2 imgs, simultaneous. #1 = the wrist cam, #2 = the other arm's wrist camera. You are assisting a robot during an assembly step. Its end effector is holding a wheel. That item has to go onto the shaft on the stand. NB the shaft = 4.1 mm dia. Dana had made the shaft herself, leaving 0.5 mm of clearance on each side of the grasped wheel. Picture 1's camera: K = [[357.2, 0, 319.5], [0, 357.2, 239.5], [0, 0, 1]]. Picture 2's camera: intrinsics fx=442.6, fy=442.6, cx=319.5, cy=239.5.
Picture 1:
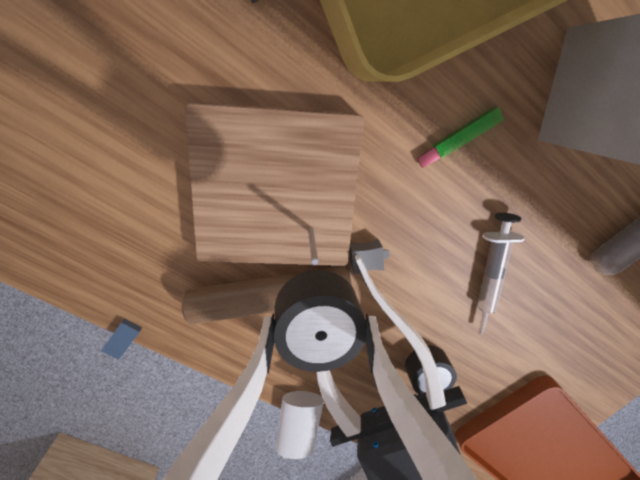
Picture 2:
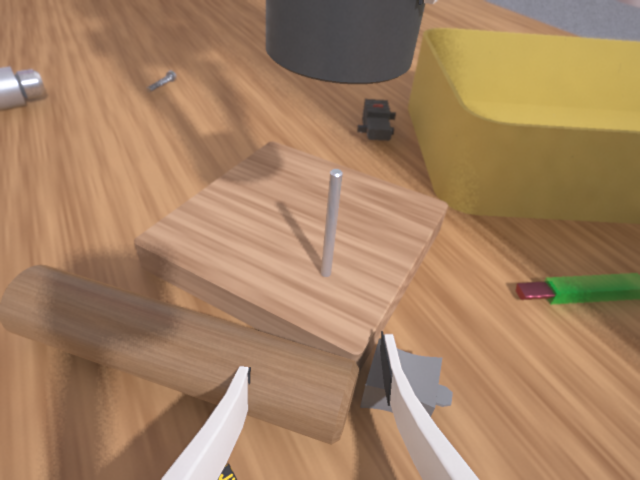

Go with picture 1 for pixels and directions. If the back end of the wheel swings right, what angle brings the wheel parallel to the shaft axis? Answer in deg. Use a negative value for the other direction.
-2
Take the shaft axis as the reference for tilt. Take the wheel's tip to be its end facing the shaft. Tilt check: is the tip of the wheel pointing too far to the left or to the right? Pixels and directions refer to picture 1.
left
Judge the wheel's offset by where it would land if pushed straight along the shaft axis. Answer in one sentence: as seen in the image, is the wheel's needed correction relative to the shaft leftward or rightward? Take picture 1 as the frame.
Its needed correction is rightward.
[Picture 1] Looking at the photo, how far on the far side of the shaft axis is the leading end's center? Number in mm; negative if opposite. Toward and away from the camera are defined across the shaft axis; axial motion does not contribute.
3.0
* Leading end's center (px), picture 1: (316, 305)
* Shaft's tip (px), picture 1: (315, 262)
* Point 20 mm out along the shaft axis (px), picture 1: (317, 281)
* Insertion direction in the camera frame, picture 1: [-0.07, -0.40, 0.91]
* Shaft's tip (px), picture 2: (336, 171)
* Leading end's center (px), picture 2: (338, 55)
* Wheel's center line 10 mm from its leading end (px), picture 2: (343, 13)
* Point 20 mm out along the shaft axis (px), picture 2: (342, 112)
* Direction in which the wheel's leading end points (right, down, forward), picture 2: [-0.09, 0.74, 0.67]
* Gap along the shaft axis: 36.8 mm
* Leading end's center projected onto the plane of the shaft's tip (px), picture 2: (327, 174)
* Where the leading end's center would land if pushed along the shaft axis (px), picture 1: (312, 267)
